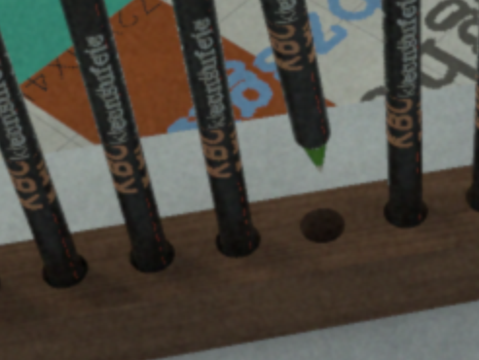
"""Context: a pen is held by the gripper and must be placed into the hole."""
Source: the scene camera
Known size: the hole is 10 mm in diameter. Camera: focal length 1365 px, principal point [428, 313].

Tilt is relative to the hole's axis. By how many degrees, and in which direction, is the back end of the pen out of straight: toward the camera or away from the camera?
14°, toward the camera
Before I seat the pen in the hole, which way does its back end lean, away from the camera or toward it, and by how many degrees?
Toward the camera, by 14 degrees.
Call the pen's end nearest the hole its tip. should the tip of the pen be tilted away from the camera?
no
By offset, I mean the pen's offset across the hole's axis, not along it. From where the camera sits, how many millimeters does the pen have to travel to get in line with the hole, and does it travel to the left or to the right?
0.7 mm, to the left
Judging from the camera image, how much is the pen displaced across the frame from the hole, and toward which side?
0.7 mm toward the right
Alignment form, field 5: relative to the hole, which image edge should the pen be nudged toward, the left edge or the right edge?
Left edge
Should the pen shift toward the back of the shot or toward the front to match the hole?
Toward the back
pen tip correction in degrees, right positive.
-3
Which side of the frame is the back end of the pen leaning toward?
Left
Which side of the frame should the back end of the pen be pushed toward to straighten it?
Right
